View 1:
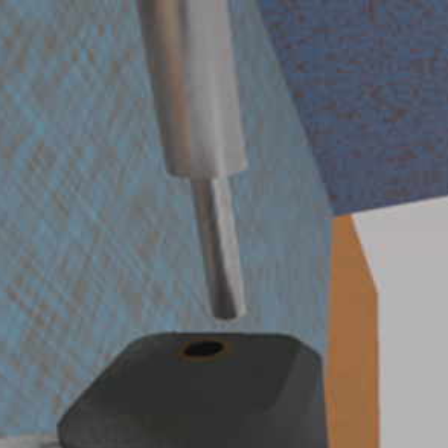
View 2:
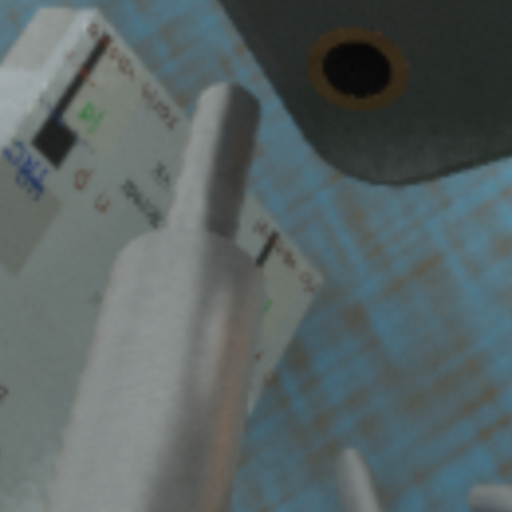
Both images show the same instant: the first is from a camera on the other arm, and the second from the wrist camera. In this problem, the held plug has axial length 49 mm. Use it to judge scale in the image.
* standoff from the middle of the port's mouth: 0 mm
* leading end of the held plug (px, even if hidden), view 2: [230, 105]
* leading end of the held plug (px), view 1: [229, 316]
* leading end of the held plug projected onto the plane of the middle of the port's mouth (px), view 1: [229, 318]
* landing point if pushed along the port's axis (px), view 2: [231, 102]
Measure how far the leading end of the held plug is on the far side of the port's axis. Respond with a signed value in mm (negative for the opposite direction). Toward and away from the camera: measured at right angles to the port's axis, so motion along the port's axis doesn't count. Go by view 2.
5
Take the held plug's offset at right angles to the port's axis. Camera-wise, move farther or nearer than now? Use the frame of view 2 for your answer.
Nearer
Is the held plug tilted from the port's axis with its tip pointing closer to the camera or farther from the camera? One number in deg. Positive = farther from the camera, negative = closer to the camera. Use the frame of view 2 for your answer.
4
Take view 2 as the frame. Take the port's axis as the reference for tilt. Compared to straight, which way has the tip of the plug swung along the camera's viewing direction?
Away from the camera
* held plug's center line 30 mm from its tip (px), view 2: [153, 444]
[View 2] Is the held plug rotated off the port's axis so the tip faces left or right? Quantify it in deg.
left, 3°
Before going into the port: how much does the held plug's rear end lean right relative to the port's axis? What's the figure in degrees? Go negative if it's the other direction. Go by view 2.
3
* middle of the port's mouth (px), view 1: [203, 349]
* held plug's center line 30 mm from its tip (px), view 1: [188, 44]
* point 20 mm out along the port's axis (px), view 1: [173, 163]
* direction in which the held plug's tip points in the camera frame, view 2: [-0.04, -0.61, 0.79]
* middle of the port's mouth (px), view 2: [357, 69]
